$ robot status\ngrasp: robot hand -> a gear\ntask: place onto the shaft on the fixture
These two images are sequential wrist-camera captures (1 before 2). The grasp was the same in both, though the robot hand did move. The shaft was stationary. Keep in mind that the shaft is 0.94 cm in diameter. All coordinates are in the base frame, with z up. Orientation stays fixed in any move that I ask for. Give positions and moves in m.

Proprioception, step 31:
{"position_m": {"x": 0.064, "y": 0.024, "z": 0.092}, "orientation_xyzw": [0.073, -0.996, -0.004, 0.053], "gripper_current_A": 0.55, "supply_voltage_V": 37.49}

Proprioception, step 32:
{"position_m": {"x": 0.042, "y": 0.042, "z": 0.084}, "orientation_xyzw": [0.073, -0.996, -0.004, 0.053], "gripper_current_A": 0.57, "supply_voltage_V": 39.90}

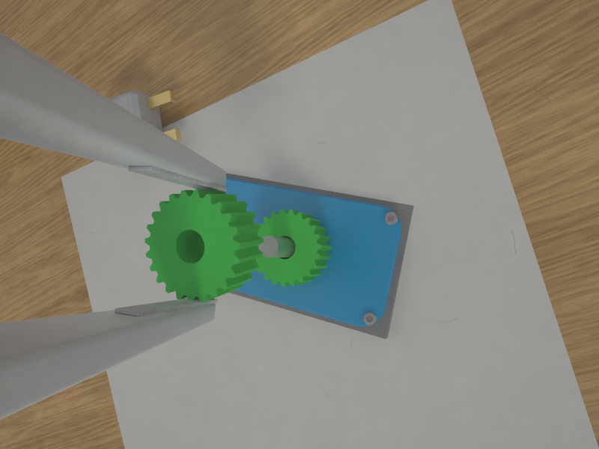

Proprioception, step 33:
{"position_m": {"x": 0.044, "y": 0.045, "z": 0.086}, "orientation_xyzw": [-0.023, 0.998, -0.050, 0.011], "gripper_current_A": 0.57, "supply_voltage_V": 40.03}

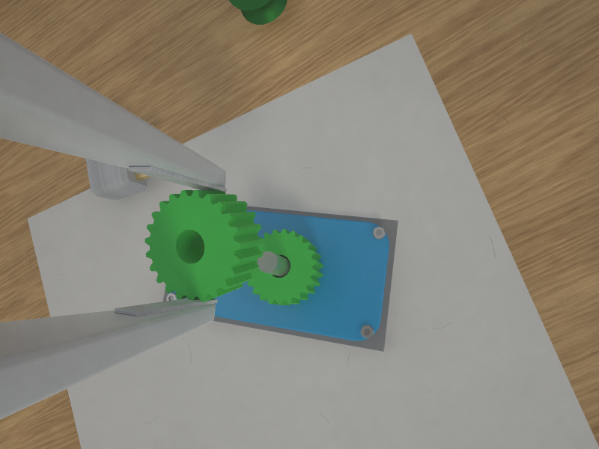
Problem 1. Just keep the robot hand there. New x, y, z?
{"x": 0.044, "y": 0.045, "z": 0.086}
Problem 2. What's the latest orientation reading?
[-0.023, 0.998, -0.050, 0.011]
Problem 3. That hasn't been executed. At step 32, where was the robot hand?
{"x": 0.042, "y": 0.042, "z": 0.084}
